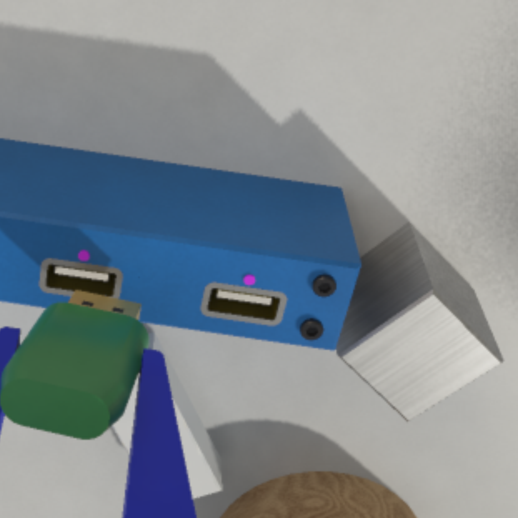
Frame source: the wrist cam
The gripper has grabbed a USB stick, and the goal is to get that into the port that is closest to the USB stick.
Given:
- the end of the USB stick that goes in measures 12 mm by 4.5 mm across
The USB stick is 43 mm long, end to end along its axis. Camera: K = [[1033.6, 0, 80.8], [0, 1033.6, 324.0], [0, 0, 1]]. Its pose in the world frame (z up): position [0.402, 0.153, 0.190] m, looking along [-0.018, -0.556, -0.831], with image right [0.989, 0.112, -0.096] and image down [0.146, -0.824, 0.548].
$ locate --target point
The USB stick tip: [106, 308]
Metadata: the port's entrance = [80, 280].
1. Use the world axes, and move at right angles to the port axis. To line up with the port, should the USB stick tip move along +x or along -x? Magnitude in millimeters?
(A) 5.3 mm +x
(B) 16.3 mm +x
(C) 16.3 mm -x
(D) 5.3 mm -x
D
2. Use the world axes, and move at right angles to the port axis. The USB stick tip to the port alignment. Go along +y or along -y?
+y
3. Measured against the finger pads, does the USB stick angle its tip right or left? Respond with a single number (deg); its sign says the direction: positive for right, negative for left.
7
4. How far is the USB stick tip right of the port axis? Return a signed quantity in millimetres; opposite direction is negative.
5.3
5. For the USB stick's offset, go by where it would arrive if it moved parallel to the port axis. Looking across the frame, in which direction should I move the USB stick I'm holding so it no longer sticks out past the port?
To the left.
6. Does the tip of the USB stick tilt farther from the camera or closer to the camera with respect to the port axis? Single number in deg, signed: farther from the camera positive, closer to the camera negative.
12
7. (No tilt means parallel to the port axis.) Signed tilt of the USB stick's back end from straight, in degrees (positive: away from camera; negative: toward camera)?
-12°
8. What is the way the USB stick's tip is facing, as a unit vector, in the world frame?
[0.12, -0.21, -0.97]
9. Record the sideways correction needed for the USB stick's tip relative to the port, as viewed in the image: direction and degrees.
Left, 7°
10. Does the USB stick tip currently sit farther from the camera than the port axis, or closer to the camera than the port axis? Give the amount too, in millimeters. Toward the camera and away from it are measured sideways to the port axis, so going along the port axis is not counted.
Farther, 1.3 mm
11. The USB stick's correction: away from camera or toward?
Toward the camera.
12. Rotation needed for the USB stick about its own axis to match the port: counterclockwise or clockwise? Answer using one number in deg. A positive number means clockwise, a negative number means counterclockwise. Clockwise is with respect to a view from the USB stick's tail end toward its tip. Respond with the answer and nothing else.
0
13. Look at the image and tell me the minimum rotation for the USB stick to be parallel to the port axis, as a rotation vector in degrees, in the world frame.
[12, 7, 0]
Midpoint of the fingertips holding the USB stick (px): [81, 348]
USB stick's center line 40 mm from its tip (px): [58, 401]
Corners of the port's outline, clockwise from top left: [47, 263], [116, 273], [113, 296], [45, 286]
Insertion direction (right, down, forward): [0.10, -0.55, 0.83]
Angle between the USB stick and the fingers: 26 deg
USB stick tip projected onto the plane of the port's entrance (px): [108, 291]
